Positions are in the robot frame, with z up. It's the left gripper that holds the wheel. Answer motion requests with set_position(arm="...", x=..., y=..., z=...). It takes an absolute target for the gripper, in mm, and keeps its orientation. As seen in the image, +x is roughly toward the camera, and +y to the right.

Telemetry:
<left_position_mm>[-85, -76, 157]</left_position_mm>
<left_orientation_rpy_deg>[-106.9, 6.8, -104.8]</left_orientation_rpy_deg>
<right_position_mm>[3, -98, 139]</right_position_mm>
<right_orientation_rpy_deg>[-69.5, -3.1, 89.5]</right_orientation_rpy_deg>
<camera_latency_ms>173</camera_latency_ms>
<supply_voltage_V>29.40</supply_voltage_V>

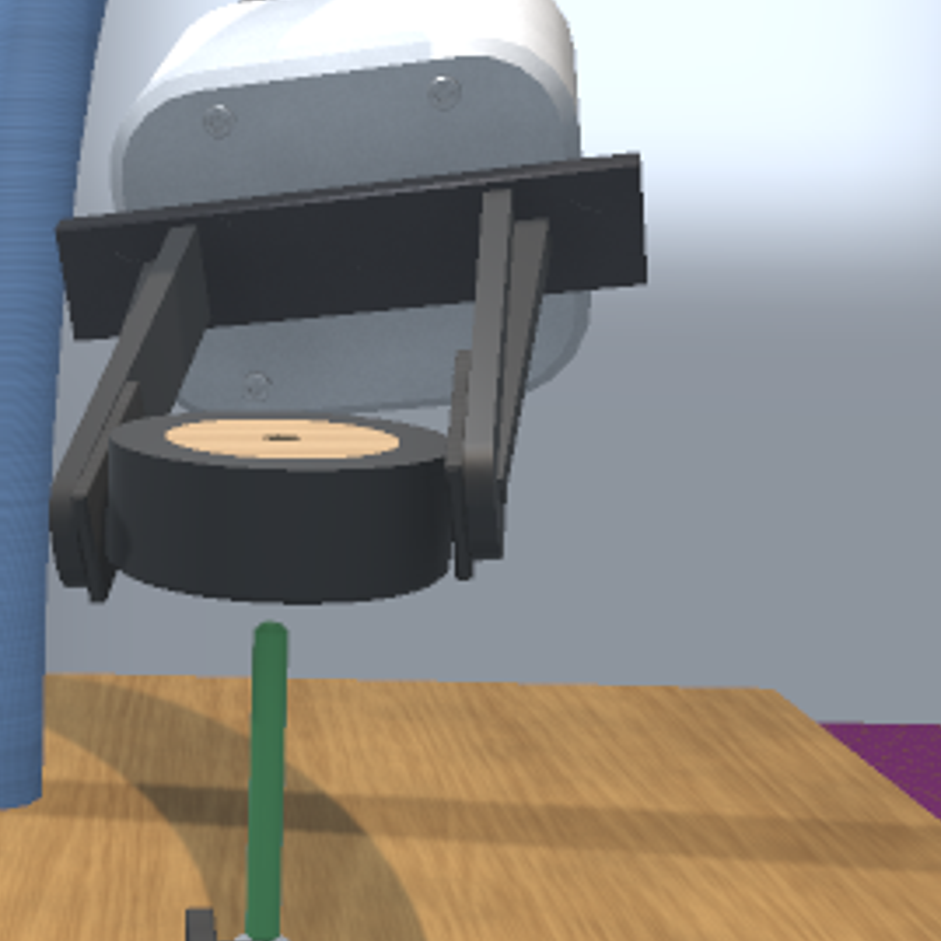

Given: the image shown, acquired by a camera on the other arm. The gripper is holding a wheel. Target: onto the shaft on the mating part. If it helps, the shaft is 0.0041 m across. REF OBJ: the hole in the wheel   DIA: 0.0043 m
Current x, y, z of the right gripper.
[3, -98, 139]

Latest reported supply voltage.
29.40 V
